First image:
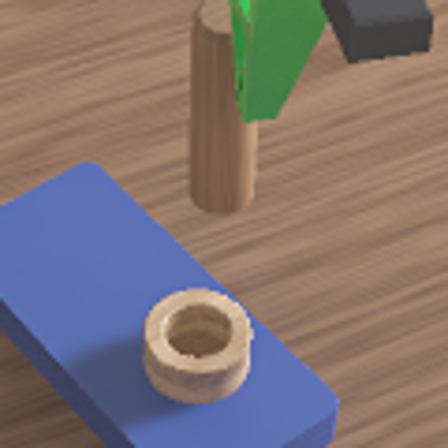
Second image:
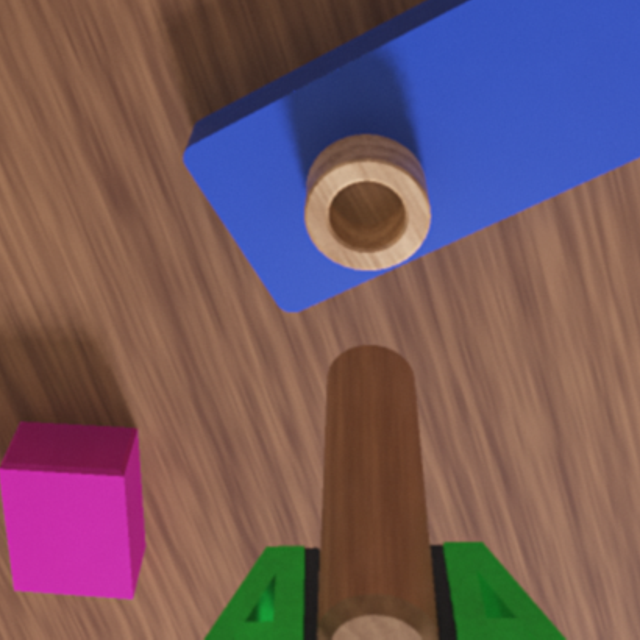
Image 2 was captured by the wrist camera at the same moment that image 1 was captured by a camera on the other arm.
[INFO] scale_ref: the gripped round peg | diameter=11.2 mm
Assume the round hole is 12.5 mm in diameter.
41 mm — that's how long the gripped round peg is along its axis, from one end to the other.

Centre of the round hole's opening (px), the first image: (197, 329)
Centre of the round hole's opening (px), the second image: (366, 216)

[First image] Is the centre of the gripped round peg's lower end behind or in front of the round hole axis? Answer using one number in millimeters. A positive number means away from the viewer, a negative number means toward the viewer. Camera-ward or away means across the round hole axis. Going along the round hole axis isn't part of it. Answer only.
0.7

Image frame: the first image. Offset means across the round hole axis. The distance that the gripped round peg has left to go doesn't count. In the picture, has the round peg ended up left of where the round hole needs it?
No

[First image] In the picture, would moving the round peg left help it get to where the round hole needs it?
Yes
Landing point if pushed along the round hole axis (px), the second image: (366, 235)
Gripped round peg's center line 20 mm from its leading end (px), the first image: (224, 111)
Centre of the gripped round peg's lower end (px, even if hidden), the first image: (220, 195)
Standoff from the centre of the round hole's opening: 36.5 mm
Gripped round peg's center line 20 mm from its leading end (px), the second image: (373, 488)
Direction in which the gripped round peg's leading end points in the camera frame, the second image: [0.11, -0.35, 0.93]
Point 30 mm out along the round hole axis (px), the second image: (369, 323)
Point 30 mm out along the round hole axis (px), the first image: (200, 223)
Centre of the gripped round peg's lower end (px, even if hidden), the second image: (370, 375)
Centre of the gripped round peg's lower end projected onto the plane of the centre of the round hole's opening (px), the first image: (215, 327)
